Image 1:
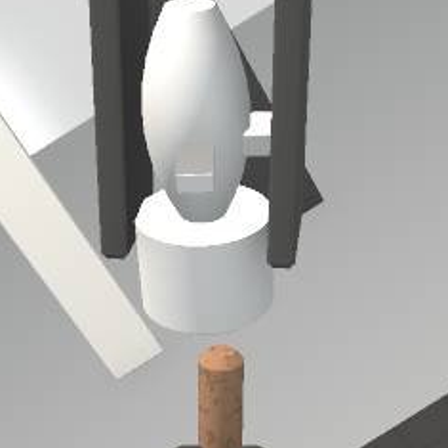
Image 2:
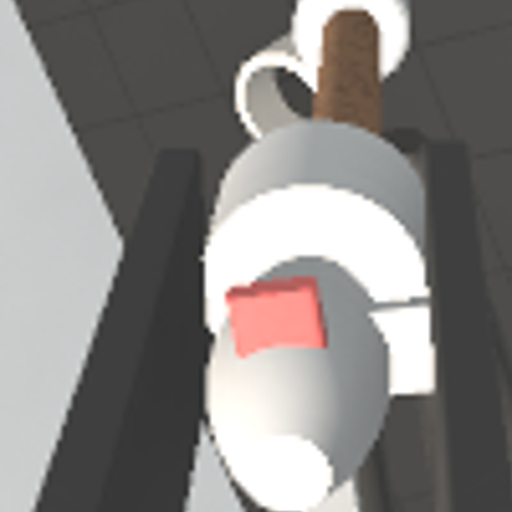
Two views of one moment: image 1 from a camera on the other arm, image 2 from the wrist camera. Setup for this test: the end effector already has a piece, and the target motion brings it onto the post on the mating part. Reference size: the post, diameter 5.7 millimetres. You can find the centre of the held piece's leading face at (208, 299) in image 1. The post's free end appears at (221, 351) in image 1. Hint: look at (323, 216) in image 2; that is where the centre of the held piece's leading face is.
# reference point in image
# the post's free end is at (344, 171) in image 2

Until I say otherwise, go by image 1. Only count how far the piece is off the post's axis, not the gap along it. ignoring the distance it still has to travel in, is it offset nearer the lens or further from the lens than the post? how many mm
nearer the lens, 0.9 mm
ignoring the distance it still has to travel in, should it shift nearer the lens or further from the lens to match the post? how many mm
further from the lens, 0.9 mm
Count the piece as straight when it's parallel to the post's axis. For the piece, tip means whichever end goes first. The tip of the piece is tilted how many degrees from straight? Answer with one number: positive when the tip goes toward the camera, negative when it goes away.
-6.3°
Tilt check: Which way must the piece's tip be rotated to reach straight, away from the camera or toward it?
The tip must be rotated 6.3° toward the camera.
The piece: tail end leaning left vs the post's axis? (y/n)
yes
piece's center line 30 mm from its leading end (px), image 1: (192, 54)
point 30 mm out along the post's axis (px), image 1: (223, 112)
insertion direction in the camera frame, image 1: [-0.02, 0.89, 0.45]
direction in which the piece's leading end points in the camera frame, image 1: [0.03, 0.84, 0.54]
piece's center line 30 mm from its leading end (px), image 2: (292, 428)
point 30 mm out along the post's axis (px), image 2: (336, 313)
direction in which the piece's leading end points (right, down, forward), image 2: [0.01, -0.42, 0.91]
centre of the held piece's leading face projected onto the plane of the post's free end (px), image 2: (325, 185)
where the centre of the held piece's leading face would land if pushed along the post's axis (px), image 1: (208, 354)
